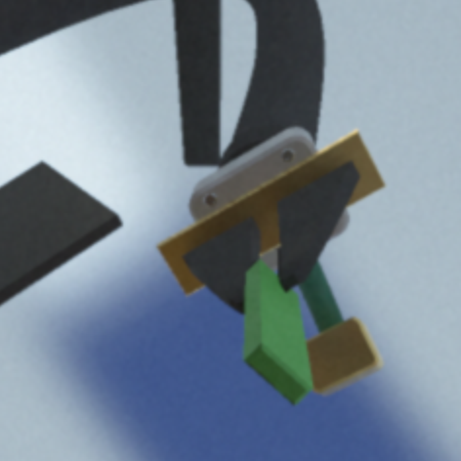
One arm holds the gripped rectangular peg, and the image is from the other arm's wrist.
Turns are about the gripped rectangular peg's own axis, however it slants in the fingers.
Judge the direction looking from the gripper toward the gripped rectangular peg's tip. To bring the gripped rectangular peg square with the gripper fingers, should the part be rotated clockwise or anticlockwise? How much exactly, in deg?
Anticlockwise, 18°

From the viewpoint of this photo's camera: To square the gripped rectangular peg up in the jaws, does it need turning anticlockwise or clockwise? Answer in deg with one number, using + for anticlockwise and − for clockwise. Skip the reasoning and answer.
-18

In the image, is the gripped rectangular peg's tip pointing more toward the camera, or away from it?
Toward

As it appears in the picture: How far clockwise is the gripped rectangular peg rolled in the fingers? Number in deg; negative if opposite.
-18
